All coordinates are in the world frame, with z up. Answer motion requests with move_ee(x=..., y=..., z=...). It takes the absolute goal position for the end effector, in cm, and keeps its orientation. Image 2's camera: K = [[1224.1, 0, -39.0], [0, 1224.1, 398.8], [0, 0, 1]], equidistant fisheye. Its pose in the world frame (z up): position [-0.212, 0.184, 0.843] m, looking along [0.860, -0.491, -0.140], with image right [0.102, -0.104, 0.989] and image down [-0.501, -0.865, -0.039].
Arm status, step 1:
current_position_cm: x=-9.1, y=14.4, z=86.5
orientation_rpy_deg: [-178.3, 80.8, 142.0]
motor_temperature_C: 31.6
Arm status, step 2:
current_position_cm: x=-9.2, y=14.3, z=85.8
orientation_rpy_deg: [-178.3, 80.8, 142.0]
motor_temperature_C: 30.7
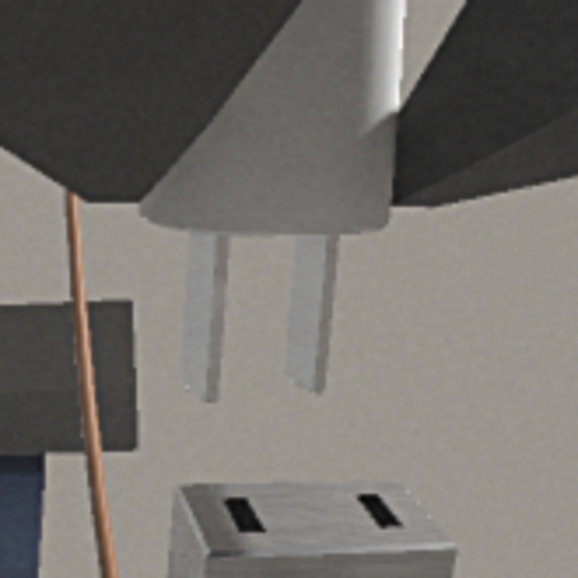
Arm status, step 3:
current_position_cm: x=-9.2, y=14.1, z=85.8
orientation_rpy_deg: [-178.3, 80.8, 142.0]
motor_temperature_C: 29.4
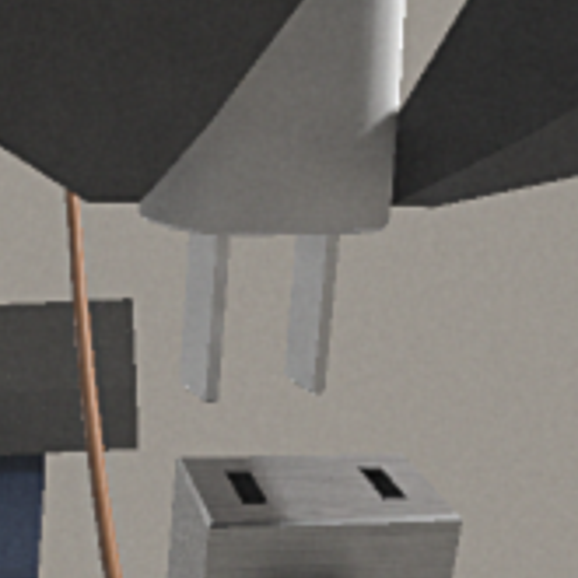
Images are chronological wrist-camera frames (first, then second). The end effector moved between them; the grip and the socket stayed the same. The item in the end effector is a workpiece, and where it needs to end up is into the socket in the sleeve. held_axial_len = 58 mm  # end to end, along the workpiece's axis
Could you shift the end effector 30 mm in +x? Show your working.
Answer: Now at x=-9.2, y=14.1, z=85.8
Move by x=3.0, y=0.0, z=0.0
x: -9.2 + 3.0 = -6.2
y: 14.1 + 0.0 = 14.1
z: 85.8 + 0.0 = 85.8
=> move_ee(x=-6.2, y=14.1, z=85.8)
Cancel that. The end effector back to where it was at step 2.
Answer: move_ee(x=-9.2, y=14.3, z=85.8)
